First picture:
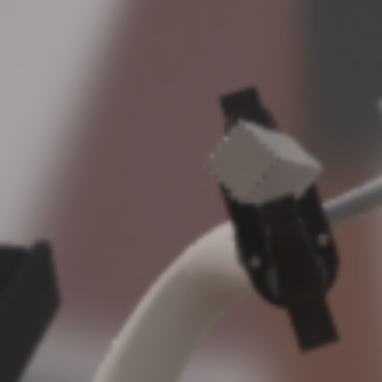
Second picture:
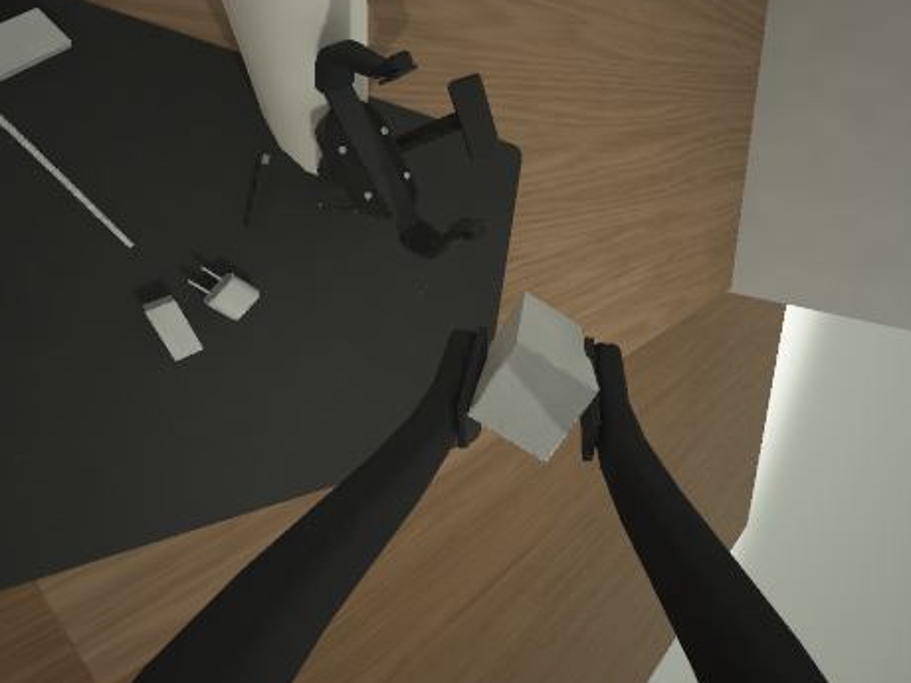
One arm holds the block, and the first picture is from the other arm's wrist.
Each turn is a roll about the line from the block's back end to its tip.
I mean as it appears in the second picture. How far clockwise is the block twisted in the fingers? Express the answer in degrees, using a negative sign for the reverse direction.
+28
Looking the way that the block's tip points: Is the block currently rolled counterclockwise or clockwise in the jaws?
clockwise
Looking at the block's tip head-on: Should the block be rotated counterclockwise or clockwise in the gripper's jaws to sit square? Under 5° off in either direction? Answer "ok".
clockwise
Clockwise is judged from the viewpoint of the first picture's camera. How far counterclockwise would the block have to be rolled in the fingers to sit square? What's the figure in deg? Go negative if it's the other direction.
-28
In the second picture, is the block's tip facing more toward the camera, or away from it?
away
